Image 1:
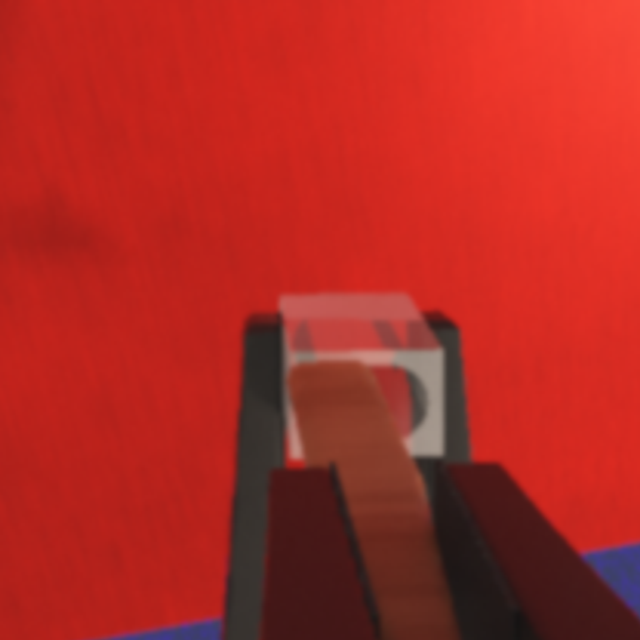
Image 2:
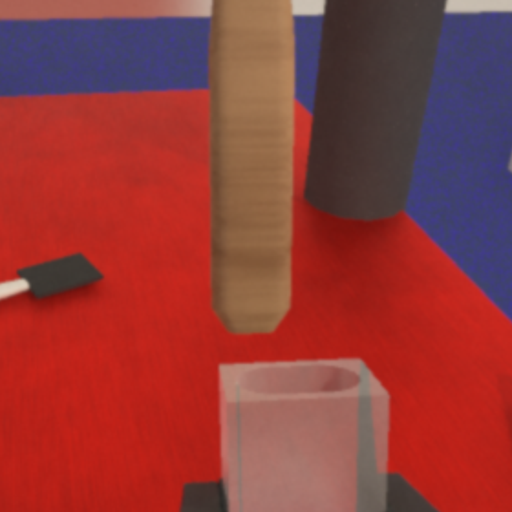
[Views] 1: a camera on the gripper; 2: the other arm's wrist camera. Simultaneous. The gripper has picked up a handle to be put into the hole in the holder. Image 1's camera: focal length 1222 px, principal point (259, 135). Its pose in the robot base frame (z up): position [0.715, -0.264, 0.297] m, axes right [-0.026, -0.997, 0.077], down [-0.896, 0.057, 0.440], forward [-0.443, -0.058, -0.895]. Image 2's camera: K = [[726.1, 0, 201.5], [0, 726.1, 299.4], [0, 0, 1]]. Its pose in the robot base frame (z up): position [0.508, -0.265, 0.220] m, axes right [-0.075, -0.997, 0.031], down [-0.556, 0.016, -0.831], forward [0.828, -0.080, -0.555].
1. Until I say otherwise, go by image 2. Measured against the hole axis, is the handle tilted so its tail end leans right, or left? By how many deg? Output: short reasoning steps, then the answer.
Leading end at (250, 330)
30 mm back along its center line: (251, 141)
If it were straight, that would be at (247, 141)
The difference has a component of 4.2 px right
At about 6.55 px/mm, that's 4.2 / 6.55 = 0.6 mm
Its tail end leans asin(0.6 / 30) = 1° that way, so its leading end points left
Final answer: right, 1°
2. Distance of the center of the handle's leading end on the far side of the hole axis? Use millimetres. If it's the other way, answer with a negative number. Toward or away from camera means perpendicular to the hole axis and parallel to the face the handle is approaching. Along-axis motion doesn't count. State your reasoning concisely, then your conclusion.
Image 2: leading end at (250, 330), hole at (298, 378)
Image 1: leading end at (327, 372), hole at (366, 404)
Let g be the gap along the axis, d the offset away from image 2's camera, and s the offset to the right in image 2
s ≈ -7.5 mm
In image 2 it looks 7.8 mm out along the axis: 0.94 g + 0.34 d + 0.01 s = 7.8
In image 1 it looks -6.3 mm out along the axis: 0.33 g - 0.84 d + 0.42 s = -6.3
Solving: g = 6.1 mm, d = 6.2 mm
Final answer: 6.2
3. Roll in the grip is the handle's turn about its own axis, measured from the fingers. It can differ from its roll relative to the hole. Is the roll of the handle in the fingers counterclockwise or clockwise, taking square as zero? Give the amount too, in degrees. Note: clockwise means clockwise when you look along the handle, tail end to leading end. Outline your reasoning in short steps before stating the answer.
Across its leading end, its midline runs from (226, 330) to (273, 329)
Square in the fingers, that would run from (226, 330) to (273, 329)
So it's rolled about 0°
Final answer: 0°
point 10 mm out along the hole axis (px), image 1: (374, 425)
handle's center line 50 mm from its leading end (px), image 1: (374, 511)
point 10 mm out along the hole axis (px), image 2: (298, 316)
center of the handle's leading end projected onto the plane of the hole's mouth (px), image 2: (251, 366)
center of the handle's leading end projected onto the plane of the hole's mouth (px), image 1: (324, 360)
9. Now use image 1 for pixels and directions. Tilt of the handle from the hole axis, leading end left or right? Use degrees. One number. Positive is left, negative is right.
1
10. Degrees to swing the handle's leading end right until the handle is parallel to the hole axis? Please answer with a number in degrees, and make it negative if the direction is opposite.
1
